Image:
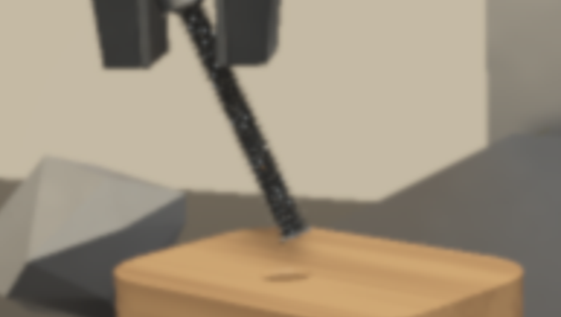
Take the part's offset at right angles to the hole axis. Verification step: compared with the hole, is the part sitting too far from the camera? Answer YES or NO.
YES
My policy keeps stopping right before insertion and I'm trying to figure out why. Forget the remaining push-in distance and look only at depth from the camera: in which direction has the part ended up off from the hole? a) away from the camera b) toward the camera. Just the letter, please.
a
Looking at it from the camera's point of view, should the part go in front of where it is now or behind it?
front
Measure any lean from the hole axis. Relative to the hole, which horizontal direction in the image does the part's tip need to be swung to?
Left
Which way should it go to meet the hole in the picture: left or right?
Left
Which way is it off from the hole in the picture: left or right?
Right
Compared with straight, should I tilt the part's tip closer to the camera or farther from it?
Farther from the camera.
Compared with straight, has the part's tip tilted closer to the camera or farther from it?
Closer to the camera.
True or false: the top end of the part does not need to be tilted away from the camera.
True
